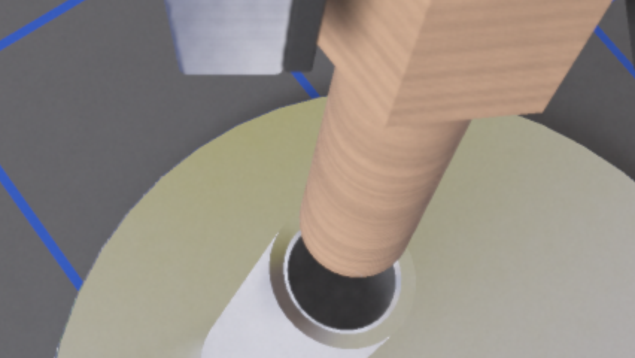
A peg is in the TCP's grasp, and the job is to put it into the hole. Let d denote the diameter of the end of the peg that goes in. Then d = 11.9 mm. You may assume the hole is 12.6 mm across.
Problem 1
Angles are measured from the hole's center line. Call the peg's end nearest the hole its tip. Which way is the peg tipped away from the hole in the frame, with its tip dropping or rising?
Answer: rising
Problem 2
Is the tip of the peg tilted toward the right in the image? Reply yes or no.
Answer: yes
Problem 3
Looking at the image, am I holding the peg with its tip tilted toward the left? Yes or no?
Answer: No
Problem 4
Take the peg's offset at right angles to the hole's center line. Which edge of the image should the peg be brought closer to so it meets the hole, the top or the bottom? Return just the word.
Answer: bottom
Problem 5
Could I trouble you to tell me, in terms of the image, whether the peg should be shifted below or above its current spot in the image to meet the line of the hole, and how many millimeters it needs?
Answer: Below, 2 mm
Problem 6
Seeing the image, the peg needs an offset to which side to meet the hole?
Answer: The right
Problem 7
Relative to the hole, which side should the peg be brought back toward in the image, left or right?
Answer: Right
